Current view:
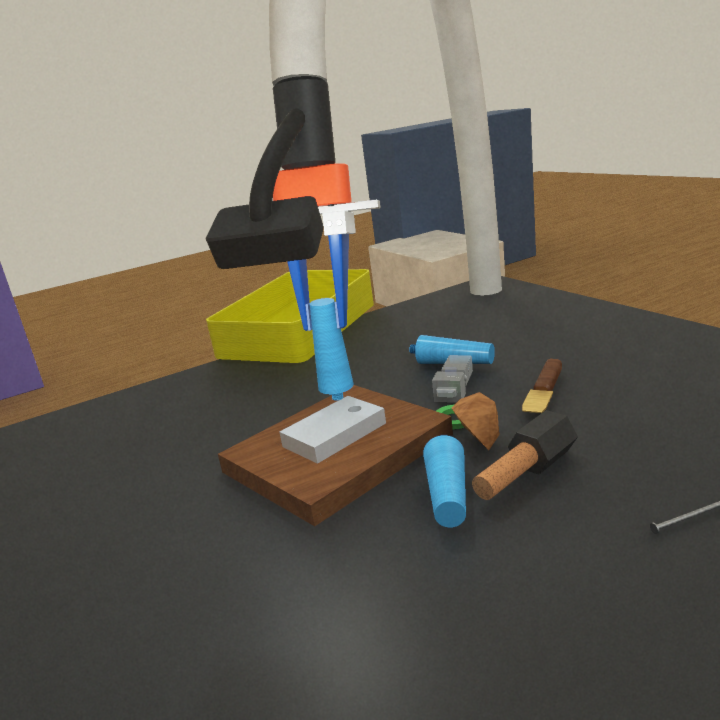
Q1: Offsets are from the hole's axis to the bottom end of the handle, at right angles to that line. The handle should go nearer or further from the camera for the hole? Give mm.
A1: Nearer, 25 mm.
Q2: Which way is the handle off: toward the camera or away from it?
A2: Away from the camera, 25 mm.
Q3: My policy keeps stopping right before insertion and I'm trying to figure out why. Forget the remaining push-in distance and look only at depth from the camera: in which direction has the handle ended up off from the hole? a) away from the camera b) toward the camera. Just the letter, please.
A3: a
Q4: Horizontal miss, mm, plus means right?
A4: -12 mm
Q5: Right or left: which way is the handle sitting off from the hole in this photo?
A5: left
